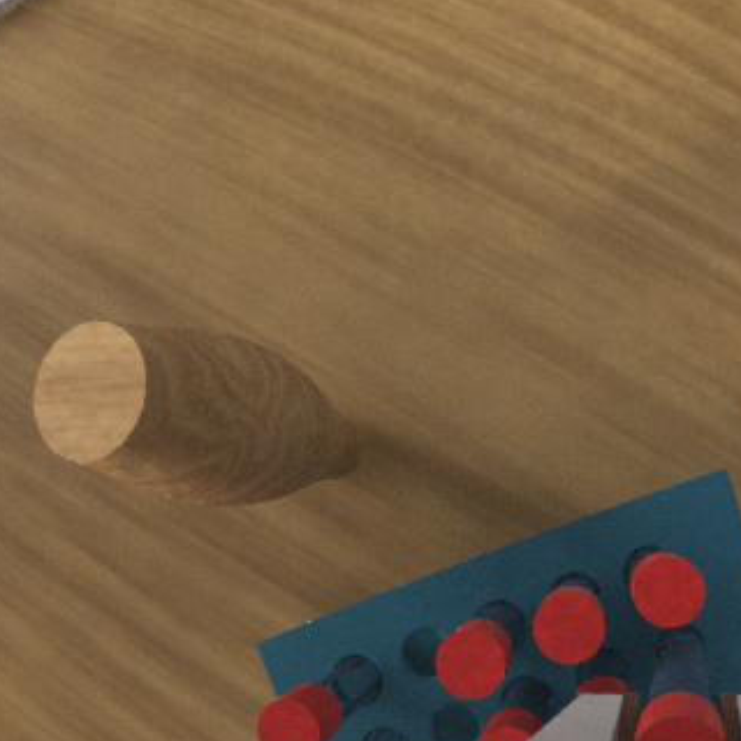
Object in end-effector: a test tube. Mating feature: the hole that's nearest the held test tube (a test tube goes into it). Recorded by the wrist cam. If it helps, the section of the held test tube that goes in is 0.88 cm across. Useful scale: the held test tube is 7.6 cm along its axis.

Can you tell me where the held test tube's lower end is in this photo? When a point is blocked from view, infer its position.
[680, 651]
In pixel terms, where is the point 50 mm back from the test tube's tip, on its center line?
[680, 710]
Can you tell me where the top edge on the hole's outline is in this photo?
[677, 624]
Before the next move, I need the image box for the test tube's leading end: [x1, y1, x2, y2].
[659, 631, 700, 672]
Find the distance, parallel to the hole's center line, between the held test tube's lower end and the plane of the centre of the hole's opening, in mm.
Unclear from nearly end-on: about 1 to 19 mm. A side view would help.
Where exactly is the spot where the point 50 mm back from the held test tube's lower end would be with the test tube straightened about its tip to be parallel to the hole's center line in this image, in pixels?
[716, 709]
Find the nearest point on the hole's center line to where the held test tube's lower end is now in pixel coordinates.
[680, 652]
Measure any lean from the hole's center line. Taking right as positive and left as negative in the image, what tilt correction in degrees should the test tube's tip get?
-5.6°
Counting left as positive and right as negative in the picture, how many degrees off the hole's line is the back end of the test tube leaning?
5.6°
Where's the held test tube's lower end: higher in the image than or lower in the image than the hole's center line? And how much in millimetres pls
0 mm
